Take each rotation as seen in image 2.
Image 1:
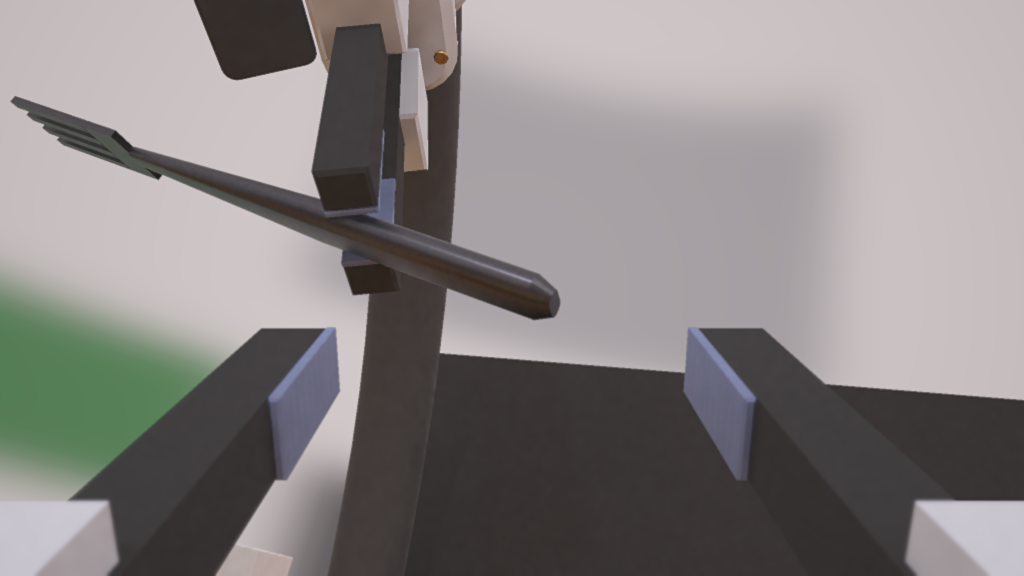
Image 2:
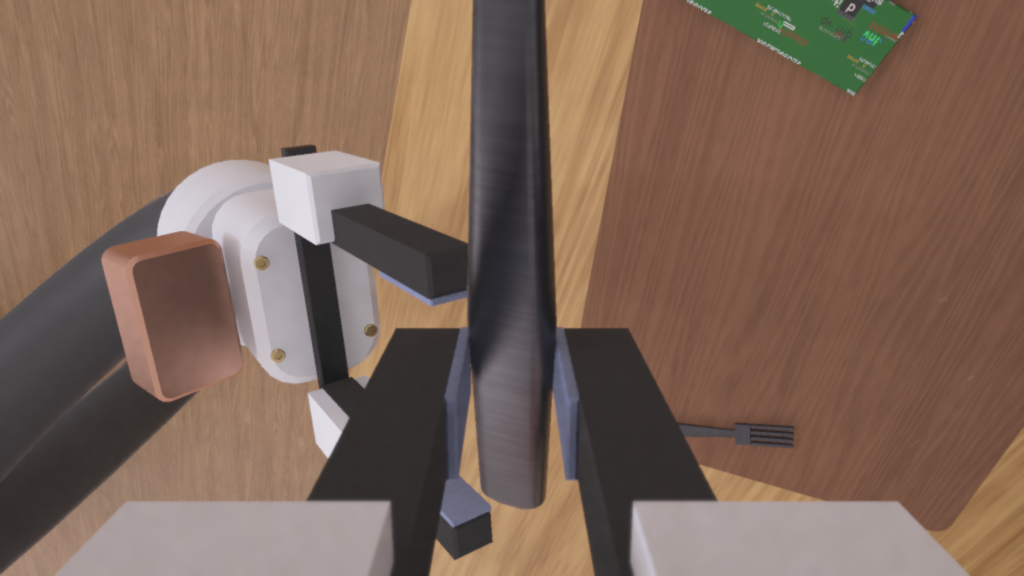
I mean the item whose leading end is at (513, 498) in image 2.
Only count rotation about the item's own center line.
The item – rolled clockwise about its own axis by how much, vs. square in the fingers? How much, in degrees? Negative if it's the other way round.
+17
